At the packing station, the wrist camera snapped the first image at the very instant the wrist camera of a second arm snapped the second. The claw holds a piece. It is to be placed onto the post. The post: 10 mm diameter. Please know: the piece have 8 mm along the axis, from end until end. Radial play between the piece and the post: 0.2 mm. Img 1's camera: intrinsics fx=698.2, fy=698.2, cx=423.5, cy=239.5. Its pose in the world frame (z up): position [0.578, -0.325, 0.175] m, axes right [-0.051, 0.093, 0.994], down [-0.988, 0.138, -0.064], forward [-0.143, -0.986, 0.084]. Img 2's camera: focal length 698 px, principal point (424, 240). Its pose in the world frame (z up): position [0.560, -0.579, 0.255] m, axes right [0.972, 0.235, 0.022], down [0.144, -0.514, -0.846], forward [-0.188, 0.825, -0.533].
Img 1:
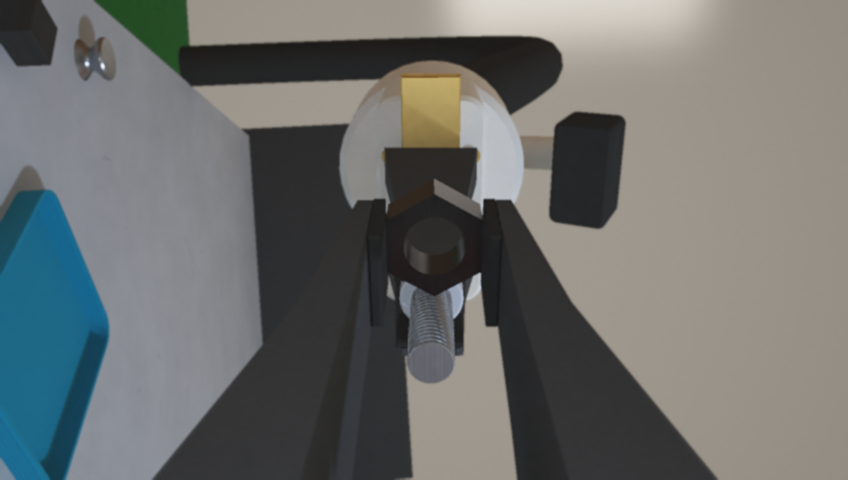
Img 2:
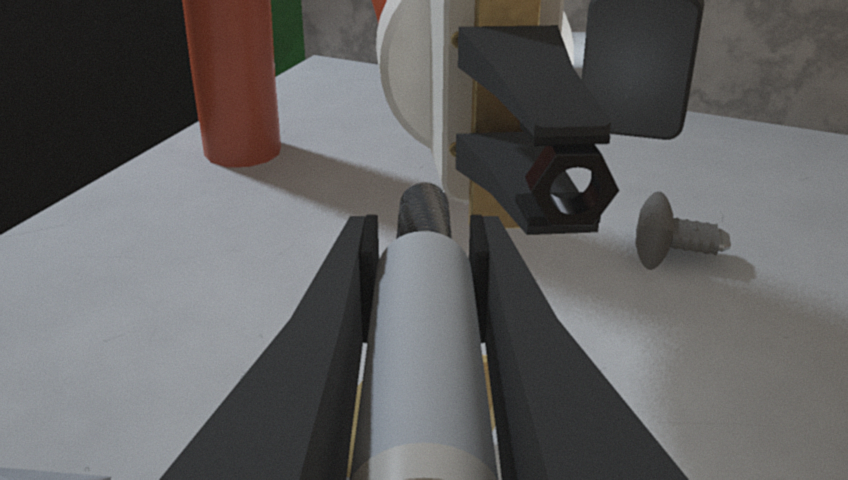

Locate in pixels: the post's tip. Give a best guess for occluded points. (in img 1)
(430, 364)
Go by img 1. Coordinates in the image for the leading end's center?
(434, 228)
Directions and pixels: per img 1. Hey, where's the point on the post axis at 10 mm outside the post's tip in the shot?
(430, 392)
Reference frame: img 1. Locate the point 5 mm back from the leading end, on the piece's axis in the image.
(434, 238)
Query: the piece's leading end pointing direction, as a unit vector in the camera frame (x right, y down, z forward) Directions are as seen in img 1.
[0.01, -0.38, 0.92]
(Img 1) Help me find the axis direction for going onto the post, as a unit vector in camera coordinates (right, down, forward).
[0.01, -0.37, 0.93]
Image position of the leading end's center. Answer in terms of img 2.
(575, 191)
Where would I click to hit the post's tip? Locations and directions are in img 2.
(424, 204)
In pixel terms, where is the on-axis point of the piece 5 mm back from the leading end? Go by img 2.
(570, 182)
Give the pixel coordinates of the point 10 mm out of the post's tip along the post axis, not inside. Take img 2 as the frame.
(424, 185)
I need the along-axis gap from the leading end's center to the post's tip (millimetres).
5.3 mm
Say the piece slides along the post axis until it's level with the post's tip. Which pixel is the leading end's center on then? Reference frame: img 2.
(580, 201)
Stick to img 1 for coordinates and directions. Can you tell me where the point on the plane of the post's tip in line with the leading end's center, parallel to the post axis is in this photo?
(434, 218)
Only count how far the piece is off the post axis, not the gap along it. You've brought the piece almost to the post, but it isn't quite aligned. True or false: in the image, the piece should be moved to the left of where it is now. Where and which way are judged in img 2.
True
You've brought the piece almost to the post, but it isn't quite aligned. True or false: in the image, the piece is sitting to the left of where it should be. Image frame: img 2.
False
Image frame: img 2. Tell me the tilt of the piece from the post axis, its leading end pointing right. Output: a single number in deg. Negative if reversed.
+1
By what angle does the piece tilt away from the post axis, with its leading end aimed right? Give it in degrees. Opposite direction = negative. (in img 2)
+1
